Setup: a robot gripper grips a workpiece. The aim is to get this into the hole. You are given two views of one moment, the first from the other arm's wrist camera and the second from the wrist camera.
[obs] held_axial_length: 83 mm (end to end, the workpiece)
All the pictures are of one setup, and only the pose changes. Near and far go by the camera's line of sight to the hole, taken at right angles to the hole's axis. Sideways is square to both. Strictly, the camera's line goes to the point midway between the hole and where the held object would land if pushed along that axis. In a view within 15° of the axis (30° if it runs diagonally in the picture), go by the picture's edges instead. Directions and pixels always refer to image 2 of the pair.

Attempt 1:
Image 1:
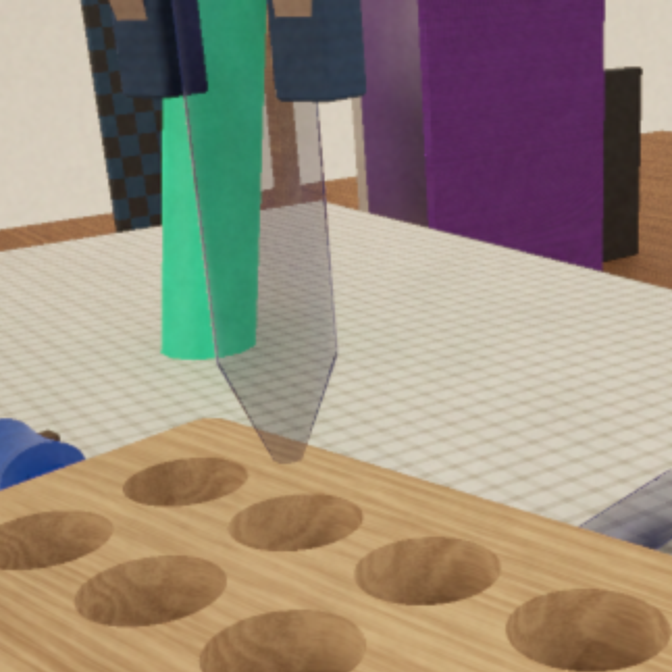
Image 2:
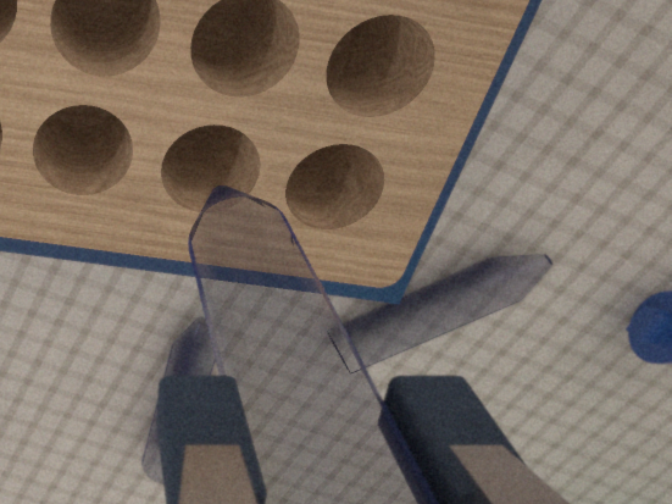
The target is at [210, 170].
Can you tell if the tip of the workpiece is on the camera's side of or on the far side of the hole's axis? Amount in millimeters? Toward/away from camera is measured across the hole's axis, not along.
0.2 mm to the far side
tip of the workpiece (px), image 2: [221, 195]

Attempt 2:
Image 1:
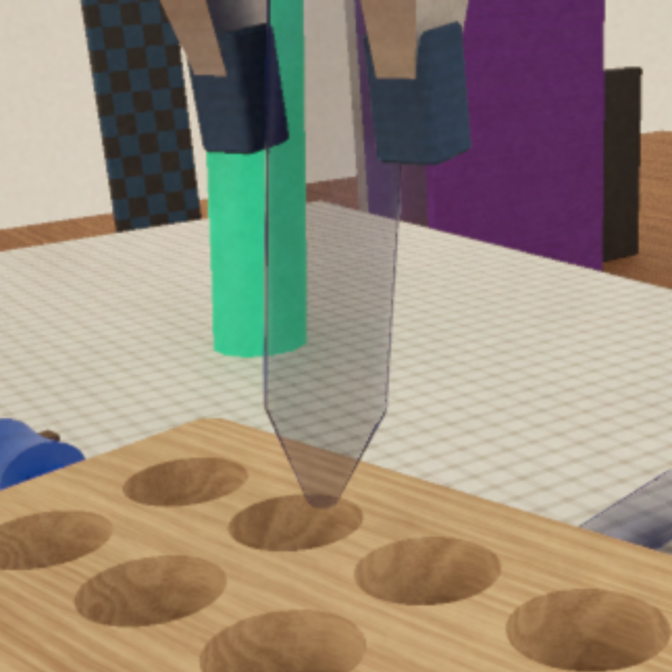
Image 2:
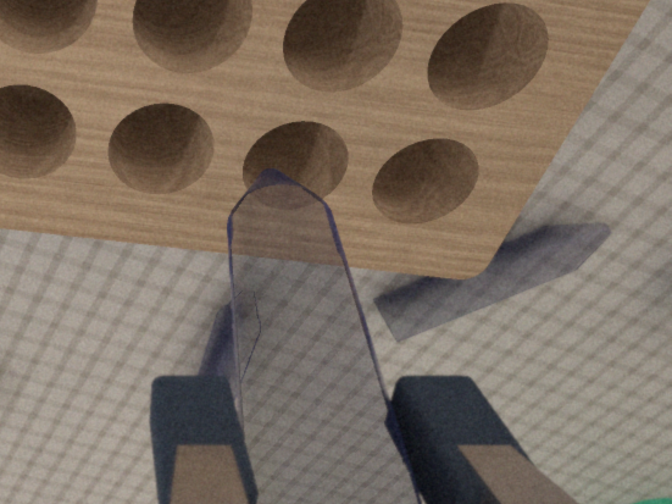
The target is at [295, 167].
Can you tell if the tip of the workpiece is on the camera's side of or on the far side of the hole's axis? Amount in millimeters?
3.8 mm to the camera's side
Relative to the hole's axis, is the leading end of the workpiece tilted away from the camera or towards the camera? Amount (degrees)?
5 degrees away
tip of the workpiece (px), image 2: [270, 177]

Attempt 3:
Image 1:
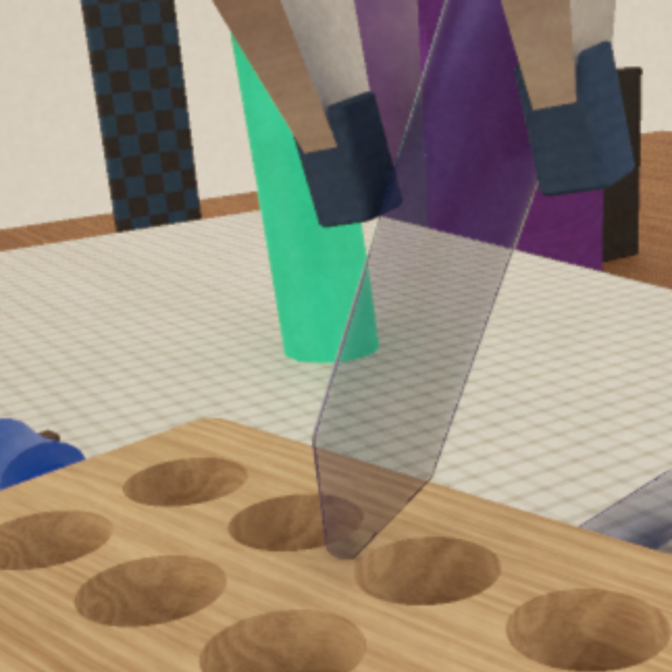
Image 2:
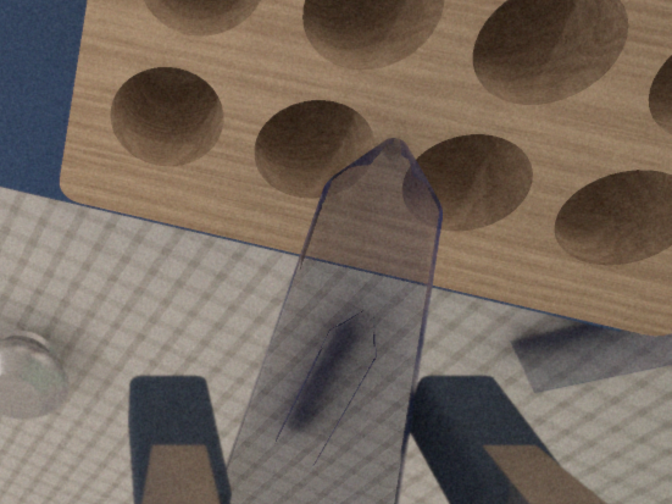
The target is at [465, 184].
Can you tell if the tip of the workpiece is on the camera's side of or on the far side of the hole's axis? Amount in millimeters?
13.7 mm to the camera's side
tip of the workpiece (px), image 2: [394, 148]

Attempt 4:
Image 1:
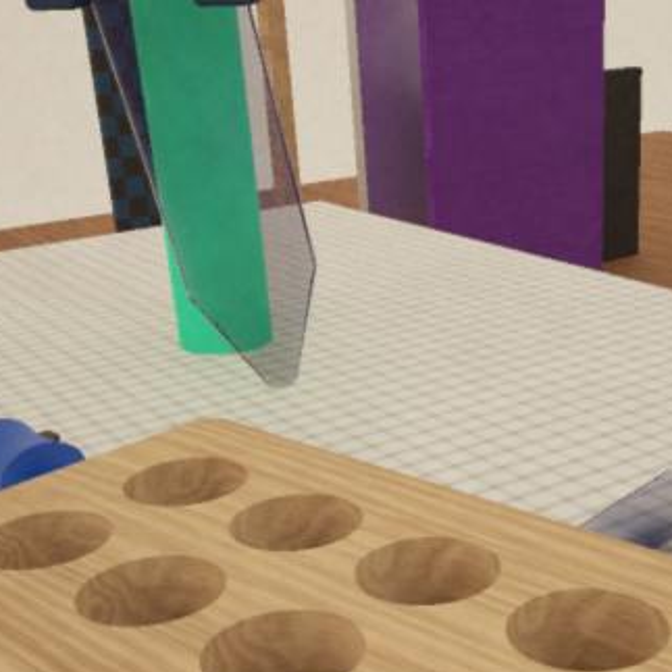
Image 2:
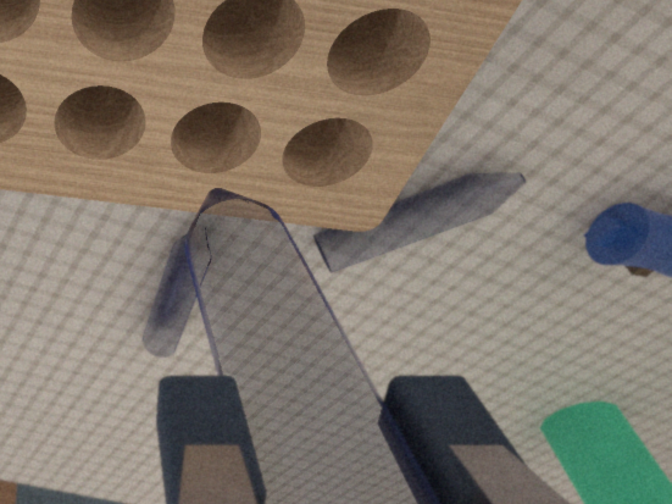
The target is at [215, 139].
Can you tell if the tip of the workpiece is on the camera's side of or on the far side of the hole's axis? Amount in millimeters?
6.0 mm to the camera's side
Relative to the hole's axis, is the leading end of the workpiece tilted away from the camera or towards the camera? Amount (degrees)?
13 degrees away
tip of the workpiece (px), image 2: [217, 197]

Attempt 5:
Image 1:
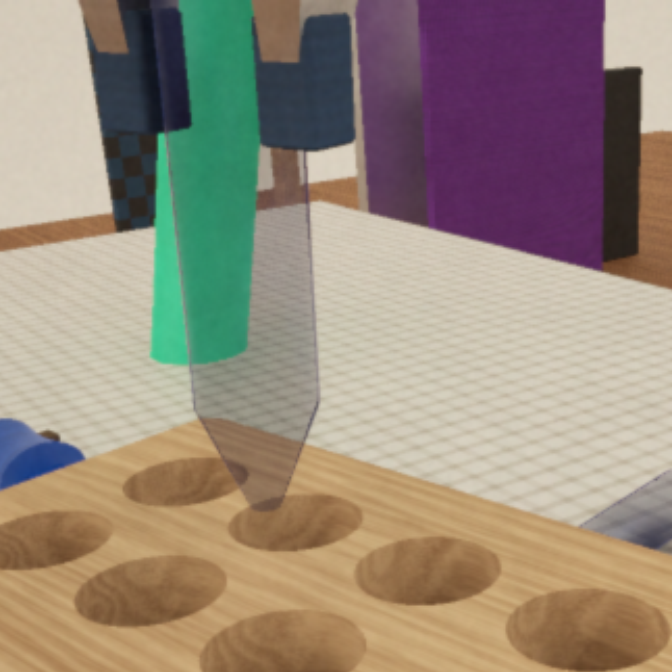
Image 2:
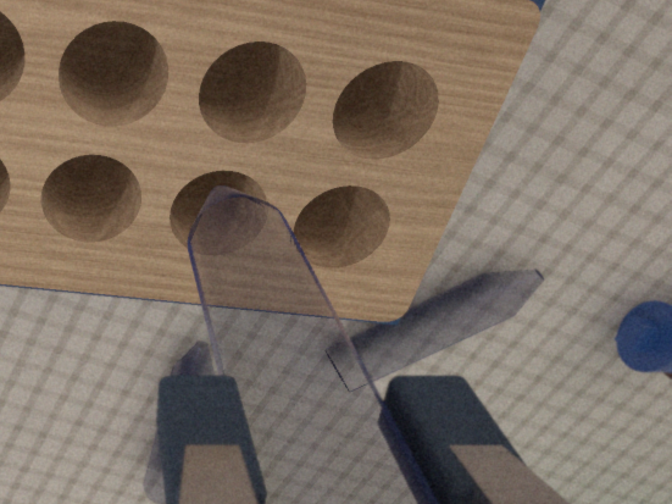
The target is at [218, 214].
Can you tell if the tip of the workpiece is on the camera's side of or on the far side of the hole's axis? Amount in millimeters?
8.6 mm to the camera's side
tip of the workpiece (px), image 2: [220, 195]

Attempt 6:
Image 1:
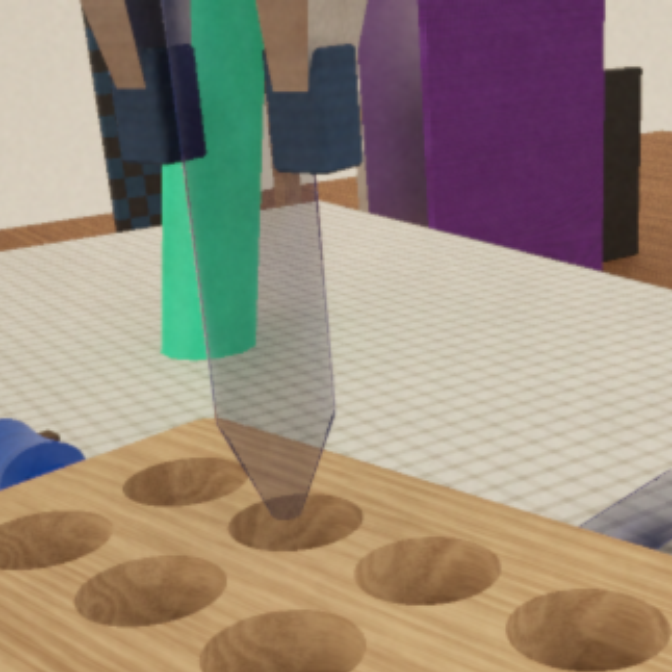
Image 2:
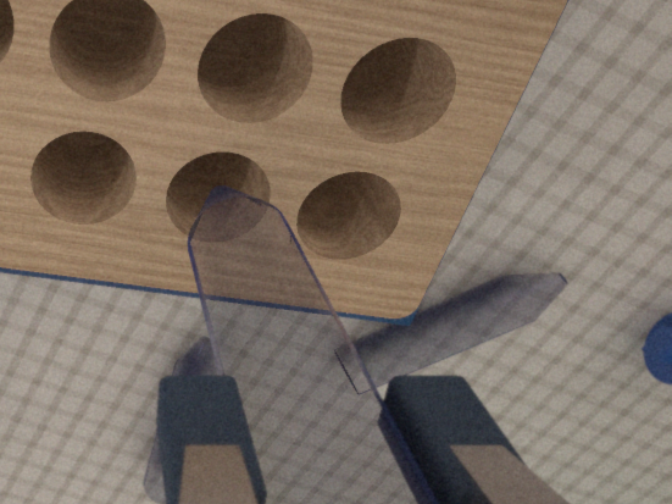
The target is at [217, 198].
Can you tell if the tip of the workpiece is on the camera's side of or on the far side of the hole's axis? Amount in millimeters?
1.9 mm to the camera's side
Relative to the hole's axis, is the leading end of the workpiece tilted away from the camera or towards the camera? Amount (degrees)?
0 degrees
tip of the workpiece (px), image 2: [220, 195]
